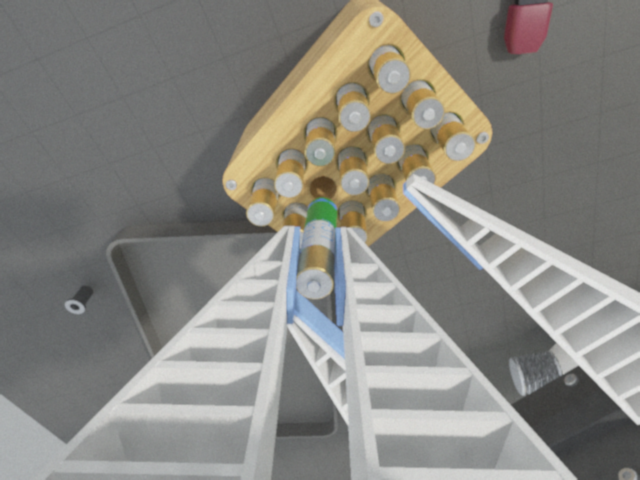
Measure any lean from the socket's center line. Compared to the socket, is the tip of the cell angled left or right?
Right.
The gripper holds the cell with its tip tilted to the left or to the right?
The tip is tilted to the right.
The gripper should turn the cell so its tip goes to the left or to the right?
So the tip goes to the left.
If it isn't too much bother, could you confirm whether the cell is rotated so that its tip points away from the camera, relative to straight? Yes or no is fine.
Yes
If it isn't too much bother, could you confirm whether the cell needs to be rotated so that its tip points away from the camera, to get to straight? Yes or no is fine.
No
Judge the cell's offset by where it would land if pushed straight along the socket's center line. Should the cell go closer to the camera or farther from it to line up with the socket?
Farther
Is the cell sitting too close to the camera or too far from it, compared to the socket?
Too close
